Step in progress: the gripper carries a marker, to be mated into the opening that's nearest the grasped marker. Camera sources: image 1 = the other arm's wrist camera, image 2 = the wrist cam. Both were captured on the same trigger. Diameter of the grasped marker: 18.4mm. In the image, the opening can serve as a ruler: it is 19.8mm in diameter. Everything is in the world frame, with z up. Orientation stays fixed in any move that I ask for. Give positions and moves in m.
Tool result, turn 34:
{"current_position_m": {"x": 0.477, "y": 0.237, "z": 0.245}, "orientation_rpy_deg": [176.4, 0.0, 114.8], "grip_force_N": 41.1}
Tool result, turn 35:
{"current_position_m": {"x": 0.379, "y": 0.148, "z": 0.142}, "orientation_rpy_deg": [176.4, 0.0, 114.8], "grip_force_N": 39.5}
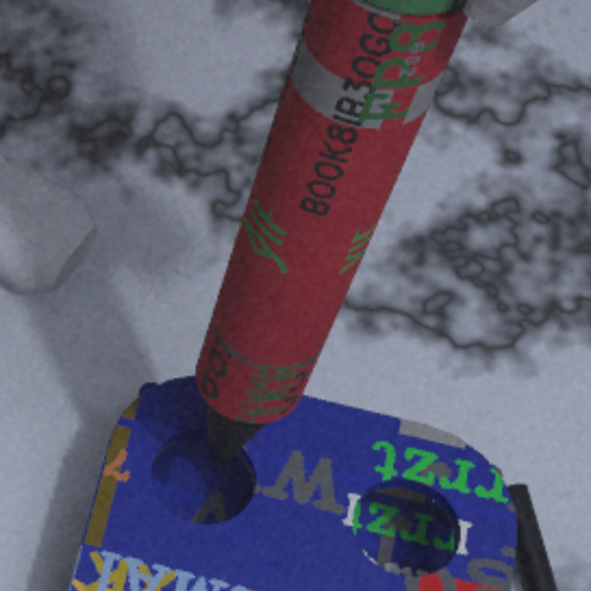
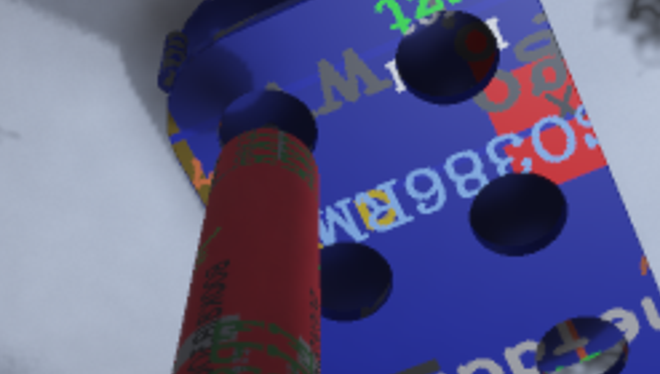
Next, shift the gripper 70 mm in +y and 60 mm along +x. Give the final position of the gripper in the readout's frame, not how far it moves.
{"x": 0.439, "y": 0.218, "z": 0.142}
